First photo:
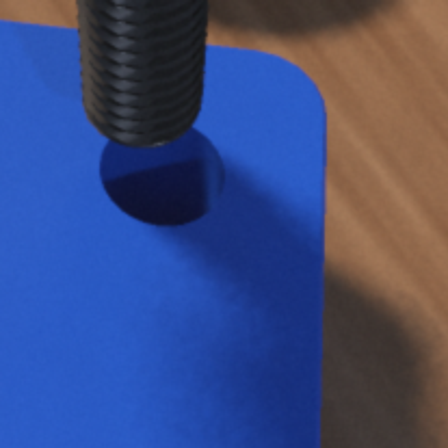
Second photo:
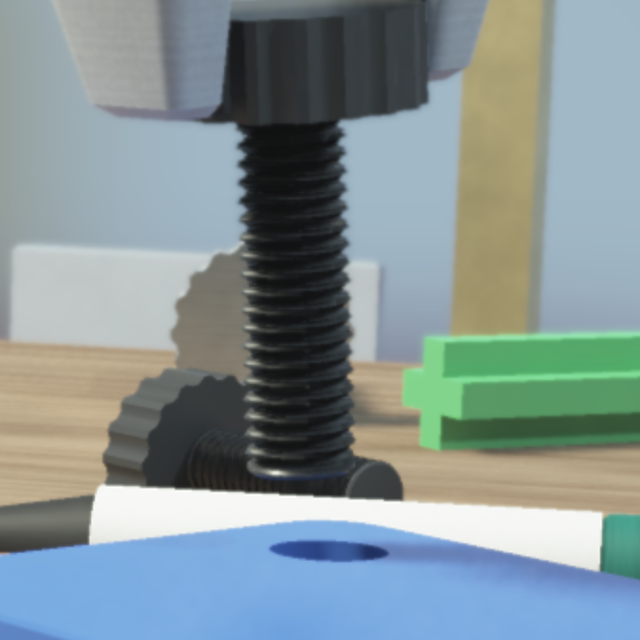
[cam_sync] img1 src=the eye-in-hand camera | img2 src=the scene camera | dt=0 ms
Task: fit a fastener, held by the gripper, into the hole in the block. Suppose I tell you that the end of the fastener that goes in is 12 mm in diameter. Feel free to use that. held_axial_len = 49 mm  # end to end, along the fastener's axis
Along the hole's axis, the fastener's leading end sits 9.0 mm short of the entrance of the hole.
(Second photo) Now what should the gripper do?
Swing the fastener's upper end 4 degrees right and 5 degrees farther from the camera, pivoting on its tip. Move the fastener 3.3 mm right and 1.0 mm farther from the camera. Then slide it straight in.
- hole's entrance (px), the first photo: (162, 171)
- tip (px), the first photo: (142, 100)
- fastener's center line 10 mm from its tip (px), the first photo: (142, 31)
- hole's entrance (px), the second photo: (328, 550)
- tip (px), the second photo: (301, 468)
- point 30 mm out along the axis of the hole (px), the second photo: (340, 272)
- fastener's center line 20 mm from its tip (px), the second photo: (295, 284)
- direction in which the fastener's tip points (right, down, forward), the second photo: [0.04, 0.97, 0.23]
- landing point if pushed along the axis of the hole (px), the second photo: (298, 551)
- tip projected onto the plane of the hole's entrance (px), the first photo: (133, 155)
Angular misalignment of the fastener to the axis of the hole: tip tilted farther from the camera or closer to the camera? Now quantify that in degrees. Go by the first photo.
1 degree farther
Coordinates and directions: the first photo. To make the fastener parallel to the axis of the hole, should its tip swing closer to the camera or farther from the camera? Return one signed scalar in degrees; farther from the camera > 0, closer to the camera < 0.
-1
